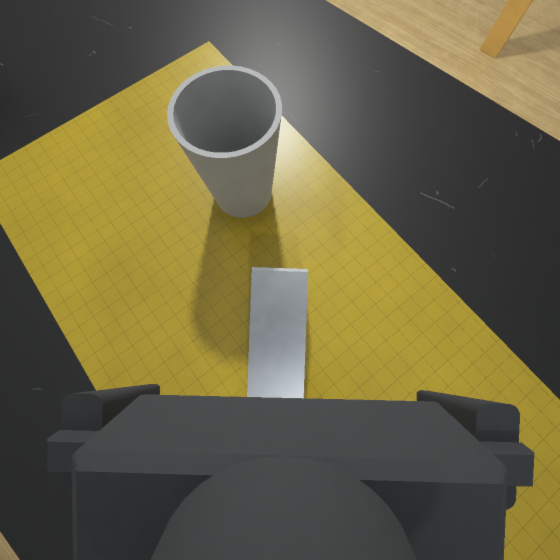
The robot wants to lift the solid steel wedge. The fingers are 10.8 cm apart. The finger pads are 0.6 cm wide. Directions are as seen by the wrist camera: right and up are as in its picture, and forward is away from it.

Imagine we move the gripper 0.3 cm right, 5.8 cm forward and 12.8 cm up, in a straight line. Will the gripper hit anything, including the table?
Yes.

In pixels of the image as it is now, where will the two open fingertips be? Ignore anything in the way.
(200, 144) and (381, 145)

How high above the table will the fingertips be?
8.0 cm
